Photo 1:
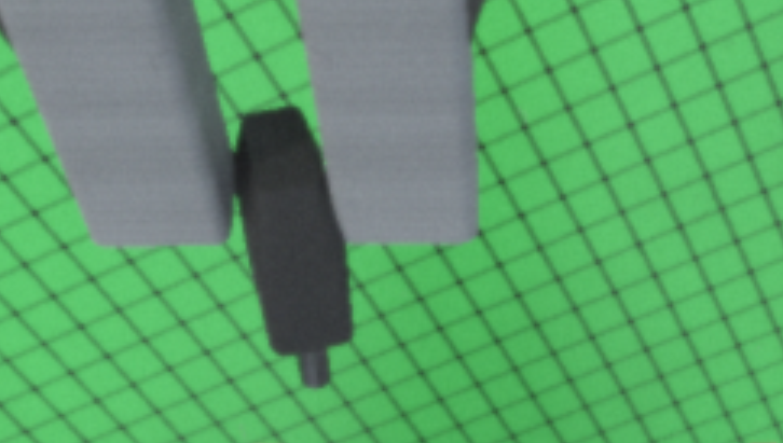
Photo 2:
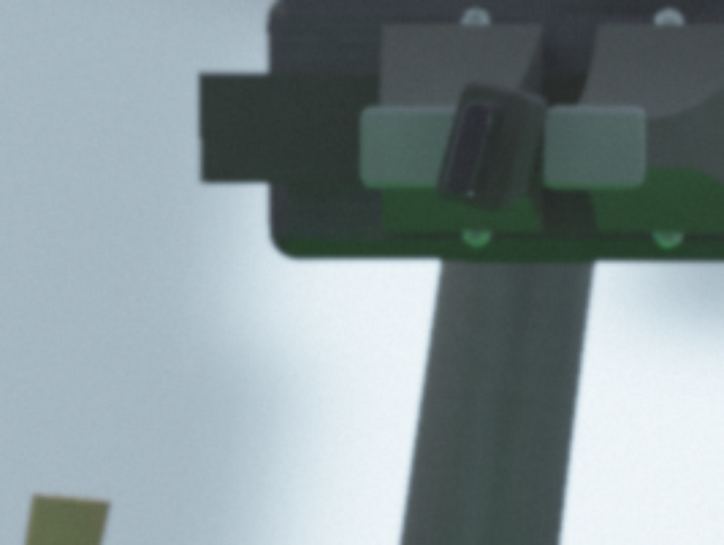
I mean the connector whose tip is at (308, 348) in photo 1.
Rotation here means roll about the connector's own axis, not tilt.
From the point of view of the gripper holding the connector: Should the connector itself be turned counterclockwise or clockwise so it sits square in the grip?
clockwise
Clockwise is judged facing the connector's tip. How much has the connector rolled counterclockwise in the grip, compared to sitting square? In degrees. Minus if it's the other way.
-15
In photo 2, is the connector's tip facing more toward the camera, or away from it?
toward
